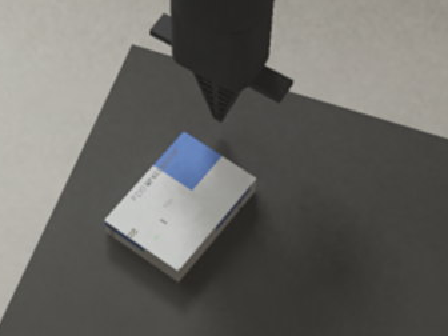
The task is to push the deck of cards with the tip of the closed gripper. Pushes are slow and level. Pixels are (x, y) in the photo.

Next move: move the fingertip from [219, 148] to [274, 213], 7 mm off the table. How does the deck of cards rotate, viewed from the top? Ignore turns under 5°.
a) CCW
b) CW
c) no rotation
b
